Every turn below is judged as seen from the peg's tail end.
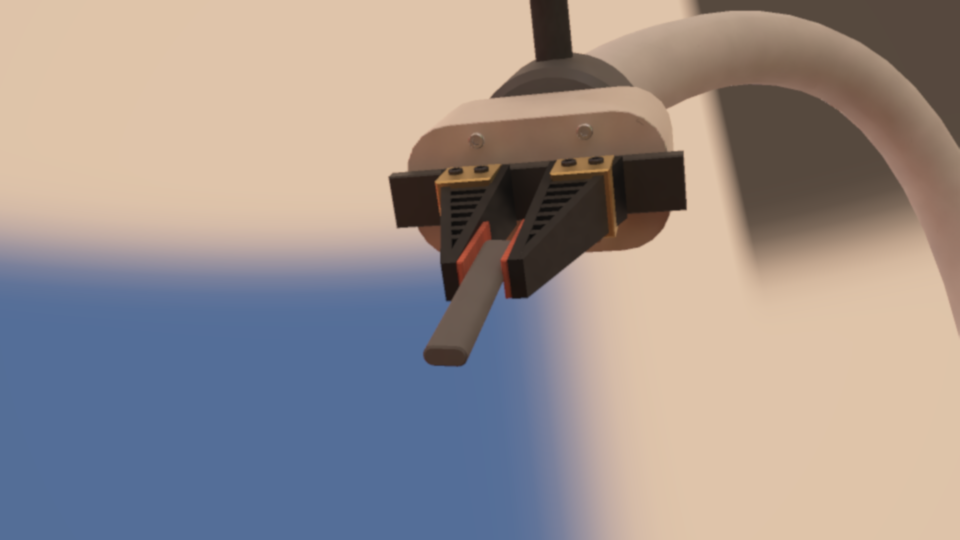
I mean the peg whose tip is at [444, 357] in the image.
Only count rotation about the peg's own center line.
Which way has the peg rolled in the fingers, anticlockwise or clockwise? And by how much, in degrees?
anticlockwise, 5°
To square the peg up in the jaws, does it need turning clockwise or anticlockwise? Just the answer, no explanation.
clockwise
